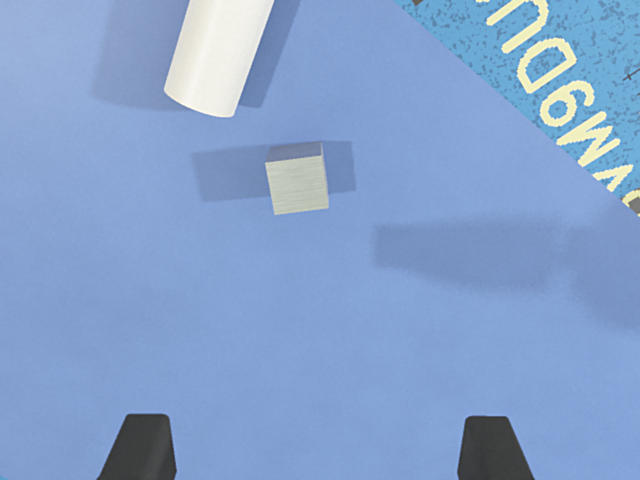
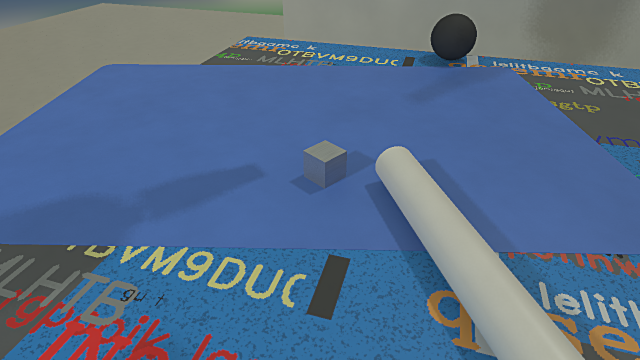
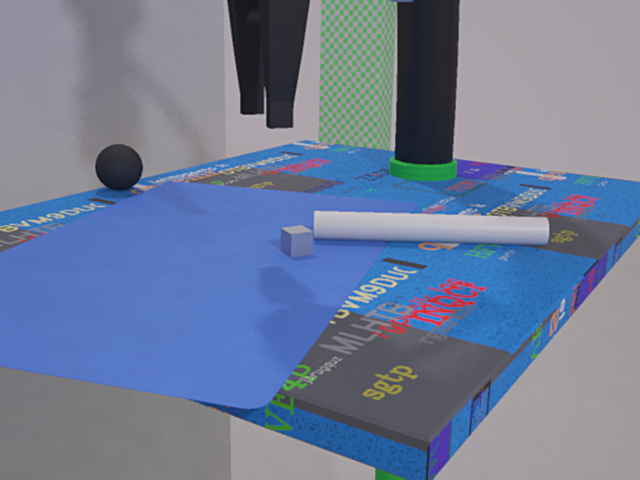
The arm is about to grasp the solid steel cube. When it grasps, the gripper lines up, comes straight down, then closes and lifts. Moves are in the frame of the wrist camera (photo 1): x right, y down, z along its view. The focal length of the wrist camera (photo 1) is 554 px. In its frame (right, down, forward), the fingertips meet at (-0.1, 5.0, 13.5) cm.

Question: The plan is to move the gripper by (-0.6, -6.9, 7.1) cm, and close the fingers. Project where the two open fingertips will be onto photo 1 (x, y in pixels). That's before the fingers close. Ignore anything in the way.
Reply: (208, 189) and (396, 191)

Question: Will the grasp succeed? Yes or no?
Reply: No

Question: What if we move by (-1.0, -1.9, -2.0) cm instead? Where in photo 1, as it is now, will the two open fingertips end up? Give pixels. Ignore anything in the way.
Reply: (101, 385) and (438, 388)
